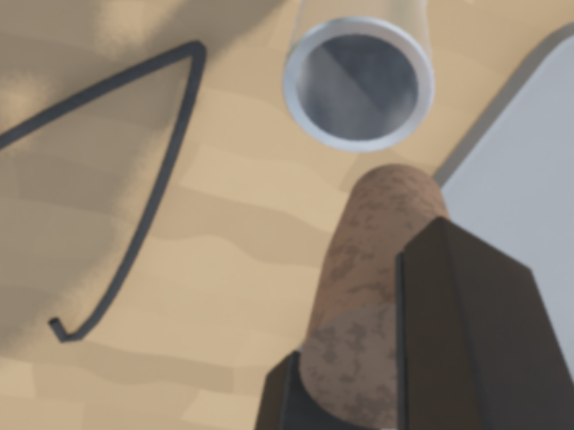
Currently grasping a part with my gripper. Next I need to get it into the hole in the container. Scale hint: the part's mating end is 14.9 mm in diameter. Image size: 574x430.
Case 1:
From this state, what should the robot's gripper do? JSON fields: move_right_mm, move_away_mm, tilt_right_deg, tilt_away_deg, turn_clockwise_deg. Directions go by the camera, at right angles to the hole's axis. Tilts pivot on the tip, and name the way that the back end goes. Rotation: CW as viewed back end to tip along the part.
{"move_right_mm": -5.1, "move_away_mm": -8.8, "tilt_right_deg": 2, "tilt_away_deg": 7, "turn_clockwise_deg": 0}

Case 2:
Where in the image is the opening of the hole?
(357, 91)

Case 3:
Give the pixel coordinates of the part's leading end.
(396, 204)

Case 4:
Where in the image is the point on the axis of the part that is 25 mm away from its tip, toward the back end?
(391, 364)

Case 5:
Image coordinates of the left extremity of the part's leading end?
(349, 202)

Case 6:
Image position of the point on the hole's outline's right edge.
(418, 92)

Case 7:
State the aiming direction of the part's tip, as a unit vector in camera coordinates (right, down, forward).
[0.03, -0.54, 0.84]

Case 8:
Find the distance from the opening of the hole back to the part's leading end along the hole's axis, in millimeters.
11.6 mm

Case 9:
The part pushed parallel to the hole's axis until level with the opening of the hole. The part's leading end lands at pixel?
(395, 149)

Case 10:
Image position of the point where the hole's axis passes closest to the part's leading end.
(353, 143)

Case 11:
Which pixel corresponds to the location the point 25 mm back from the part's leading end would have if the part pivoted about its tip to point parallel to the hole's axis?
(399, 384)
